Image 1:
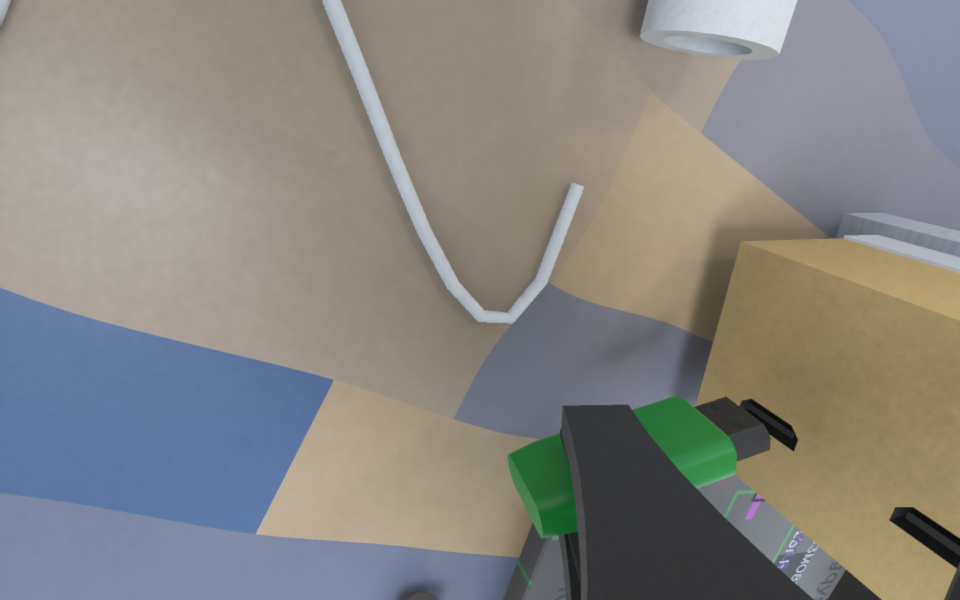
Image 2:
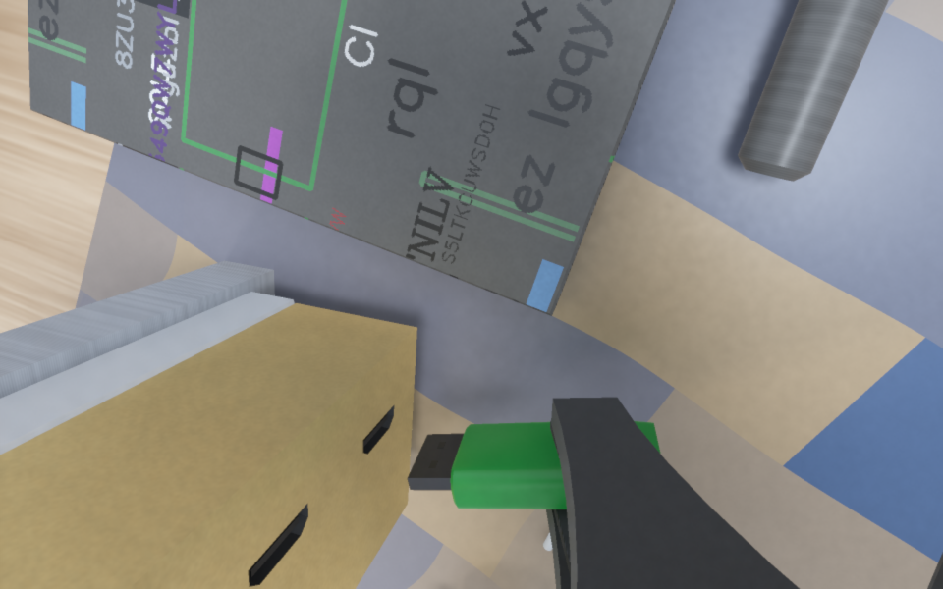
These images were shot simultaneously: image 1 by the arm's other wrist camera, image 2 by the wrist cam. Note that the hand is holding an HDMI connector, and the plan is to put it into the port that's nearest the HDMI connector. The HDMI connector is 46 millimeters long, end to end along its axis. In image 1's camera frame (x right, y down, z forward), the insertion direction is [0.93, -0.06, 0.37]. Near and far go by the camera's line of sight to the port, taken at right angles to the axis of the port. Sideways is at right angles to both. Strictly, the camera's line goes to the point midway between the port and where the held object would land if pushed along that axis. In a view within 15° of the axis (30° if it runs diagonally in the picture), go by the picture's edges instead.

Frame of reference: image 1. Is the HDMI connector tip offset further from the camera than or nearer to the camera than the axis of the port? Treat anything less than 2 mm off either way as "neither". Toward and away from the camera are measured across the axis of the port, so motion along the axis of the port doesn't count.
Nearer
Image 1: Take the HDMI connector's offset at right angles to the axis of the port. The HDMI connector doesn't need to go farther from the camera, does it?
Yes, it does.
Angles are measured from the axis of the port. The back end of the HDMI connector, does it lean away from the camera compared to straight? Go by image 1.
Yes
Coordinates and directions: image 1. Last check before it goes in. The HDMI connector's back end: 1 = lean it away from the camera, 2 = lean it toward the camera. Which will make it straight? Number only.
2
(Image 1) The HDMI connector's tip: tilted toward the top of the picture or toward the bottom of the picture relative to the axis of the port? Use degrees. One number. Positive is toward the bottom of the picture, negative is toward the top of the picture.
-6.8
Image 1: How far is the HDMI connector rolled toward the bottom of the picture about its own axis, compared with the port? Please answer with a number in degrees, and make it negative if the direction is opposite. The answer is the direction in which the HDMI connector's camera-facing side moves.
-2.8
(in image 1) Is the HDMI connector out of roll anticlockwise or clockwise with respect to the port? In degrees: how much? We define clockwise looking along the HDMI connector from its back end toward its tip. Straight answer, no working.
2.8° anticlockwise
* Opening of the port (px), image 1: [767, 421]
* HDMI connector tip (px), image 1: [744, 418]
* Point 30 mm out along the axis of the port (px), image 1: [649, 444]
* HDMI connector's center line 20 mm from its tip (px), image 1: [652, 449]
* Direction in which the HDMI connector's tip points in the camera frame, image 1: [0.95, -0.25, 0.19]
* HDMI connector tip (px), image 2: [419, 464]
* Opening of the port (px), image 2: [379, 431]
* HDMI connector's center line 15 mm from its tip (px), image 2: [492, 463]
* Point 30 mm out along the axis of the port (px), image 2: [521, 467]
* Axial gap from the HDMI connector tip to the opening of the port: 10.0 mm
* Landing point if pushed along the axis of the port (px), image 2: [374, 452]
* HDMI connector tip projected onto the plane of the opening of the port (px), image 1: [781, 411]
